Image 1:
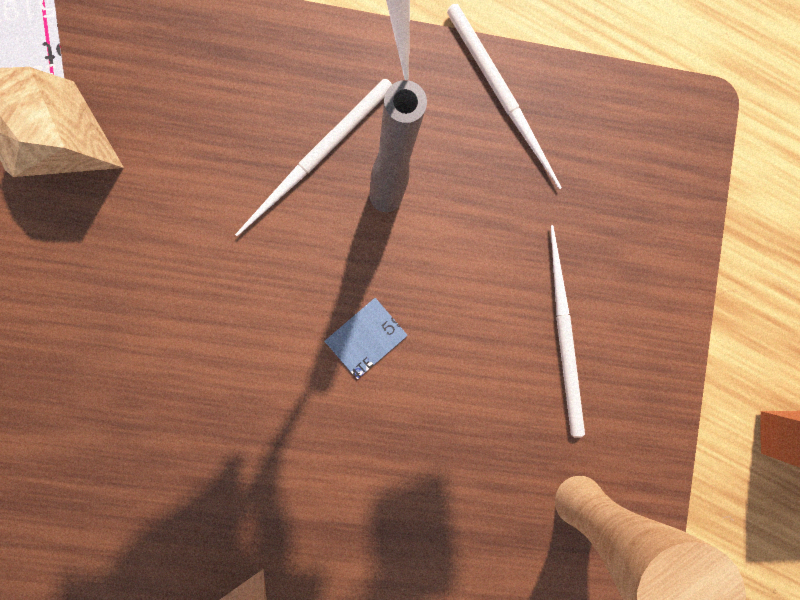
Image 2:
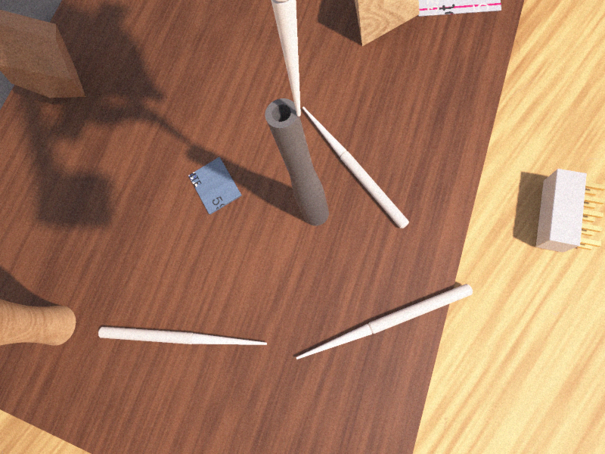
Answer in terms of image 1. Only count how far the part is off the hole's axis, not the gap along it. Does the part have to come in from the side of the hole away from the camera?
Yes

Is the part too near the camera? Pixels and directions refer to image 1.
No

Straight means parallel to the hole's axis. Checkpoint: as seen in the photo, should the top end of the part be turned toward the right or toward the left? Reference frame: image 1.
right

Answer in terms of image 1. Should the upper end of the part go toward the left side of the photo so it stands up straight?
No

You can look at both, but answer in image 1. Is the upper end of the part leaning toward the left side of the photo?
Yes
